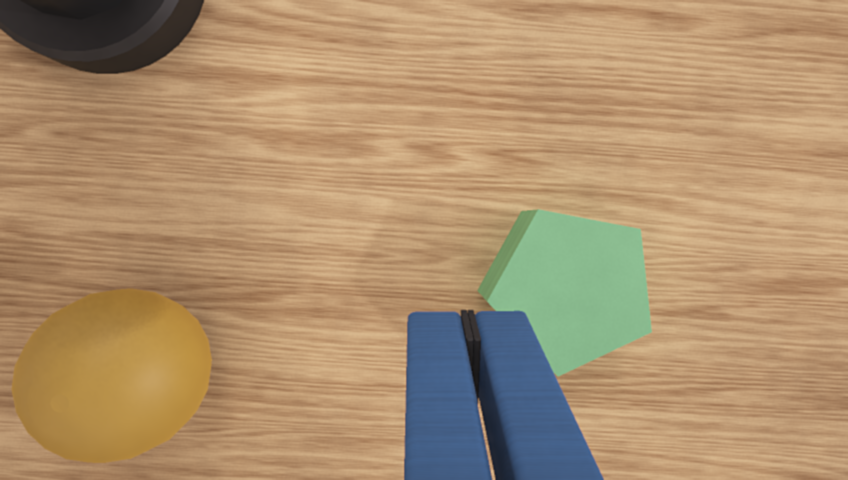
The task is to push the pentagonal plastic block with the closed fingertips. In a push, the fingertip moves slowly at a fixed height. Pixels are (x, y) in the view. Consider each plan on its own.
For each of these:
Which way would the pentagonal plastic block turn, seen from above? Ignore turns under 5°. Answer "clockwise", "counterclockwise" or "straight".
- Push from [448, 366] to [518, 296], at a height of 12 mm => clockwise
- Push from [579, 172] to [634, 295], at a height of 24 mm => clockwise
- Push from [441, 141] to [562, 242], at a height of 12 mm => clockwise
